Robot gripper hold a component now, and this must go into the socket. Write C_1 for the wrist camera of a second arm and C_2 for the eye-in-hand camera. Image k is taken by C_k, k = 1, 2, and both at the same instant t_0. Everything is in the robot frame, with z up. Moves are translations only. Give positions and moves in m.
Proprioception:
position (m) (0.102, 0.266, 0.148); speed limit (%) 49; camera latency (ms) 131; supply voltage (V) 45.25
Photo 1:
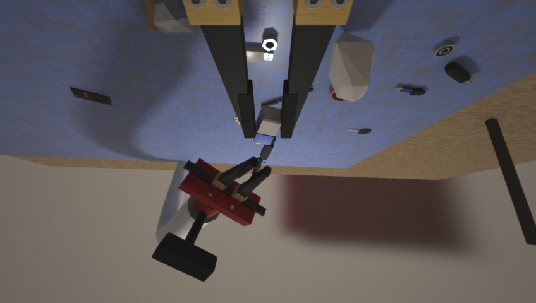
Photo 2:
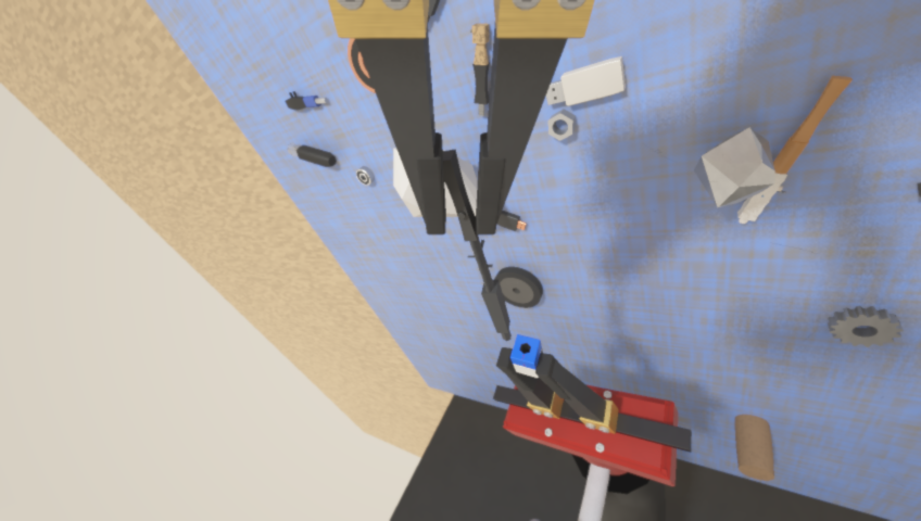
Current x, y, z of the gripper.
(0.102, 0.266, 0.148)

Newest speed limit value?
49%

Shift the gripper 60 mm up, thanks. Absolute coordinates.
(0.102, 0.266, 0.208)
